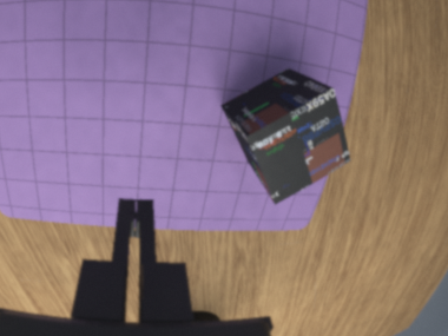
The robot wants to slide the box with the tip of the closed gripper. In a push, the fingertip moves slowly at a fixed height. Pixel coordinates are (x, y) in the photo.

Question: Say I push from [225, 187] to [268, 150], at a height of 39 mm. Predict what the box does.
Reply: It slides along with almost no turn.
